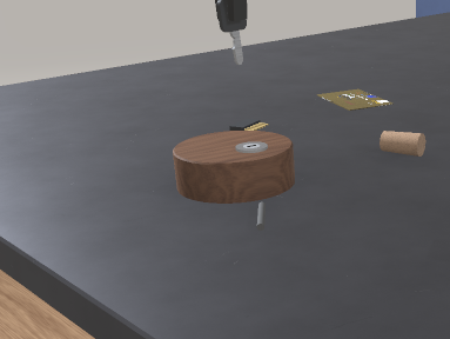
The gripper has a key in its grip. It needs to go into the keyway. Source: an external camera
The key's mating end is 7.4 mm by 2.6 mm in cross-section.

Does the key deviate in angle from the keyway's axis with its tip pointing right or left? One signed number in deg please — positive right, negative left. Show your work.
Tip at (239, 64)
20 mm back along its center line: (235, 37)
If it were straight, that would be at (236, 37)
The difference has a component of 1.7 px left
At about 1.37 px/mm, that's 1.7 / 1.37 = 1.2 mm
Its top leans asin(1.2 / 20) = 3° that way, so its tip points right
Final answer: 3
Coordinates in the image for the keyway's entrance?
(251, 146)
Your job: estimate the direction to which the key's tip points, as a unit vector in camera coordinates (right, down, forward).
[0.09, 0.92, 0.37]
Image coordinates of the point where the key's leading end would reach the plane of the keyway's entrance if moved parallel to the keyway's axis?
(246, 147)
